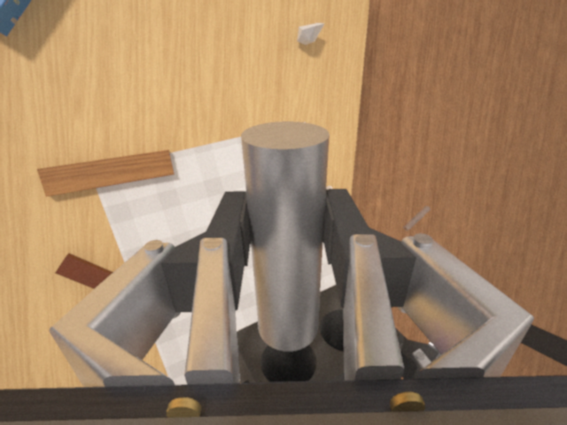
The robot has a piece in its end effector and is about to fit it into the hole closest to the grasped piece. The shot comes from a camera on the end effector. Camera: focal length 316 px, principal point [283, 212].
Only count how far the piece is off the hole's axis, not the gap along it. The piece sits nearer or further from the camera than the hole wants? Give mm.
Further, 2 mm.
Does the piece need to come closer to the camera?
Yes.
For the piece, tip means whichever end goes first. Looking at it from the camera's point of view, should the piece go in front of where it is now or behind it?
front
